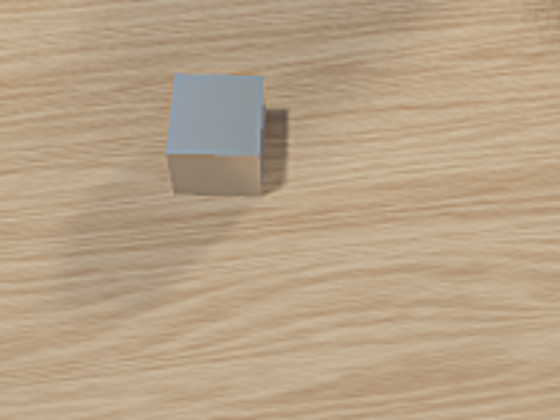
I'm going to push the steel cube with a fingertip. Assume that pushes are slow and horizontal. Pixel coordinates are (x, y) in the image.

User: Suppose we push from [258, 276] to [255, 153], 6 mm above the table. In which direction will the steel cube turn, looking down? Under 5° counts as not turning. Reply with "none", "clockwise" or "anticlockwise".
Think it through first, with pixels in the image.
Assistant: In the image, it goes mostly up.
The center of mass is at [218, 135]. Projected to the push's height, it's at [219, 147].
The push's line passes right of the center of mass.
Pushing up, right of the center of mass, turns it counterclockwise.
Answer: anticlockwise
